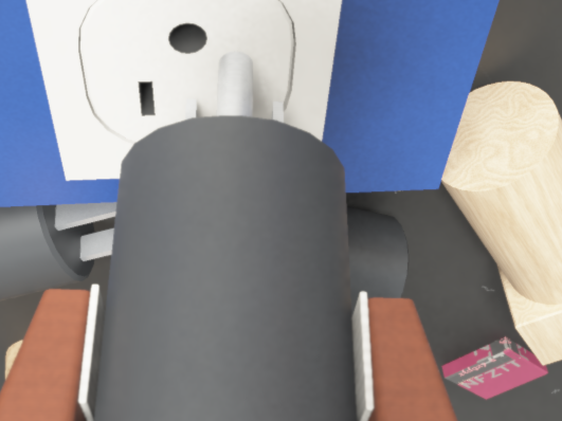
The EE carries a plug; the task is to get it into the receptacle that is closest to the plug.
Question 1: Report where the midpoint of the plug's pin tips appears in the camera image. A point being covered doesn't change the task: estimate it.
(235, 89)
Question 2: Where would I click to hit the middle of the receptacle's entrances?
(189, 71)
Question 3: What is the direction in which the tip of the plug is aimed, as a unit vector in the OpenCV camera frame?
[0.01, -0.87, 0.49]
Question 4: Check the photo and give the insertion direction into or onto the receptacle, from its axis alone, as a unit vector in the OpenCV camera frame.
[-0.08, -0.82, 0.57]
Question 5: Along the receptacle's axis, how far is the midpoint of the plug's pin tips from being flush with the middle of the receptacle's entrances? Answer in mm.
1.5 mm
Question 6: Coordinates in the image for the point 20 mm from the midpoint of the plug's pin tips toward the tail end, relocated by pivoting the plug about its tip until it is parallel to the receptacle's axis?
(245, 195)
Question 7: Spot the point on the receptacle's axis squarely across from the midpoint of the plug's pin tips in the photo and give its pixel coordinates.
(189, 78)
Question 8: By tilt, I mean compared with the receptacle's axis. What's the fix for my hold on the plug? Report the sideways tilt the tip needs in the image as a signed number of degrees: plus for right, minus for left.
-5°
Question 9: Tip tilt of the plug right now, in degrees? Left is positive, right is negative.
-5°
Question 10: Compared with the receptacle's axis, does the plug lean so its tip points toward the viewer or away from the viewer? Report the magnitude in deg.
5° toward
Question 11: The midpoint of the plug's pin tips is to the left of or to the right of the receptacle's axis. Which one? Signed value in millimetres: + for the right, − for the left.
6.4
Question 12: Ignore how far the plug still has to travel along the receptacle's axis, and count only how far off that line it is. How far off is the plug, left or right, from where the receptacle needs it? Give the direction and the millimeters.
6.4 mm right
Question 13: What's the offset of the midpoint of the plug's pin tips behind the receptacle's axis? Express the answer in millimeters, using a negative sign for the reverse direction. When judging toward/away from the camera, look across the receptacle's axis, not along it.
2.7
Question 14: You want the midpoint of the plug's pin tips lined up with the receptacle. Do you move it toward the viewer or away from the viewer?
toward
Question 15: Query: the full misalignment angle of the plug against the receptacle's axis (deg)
8
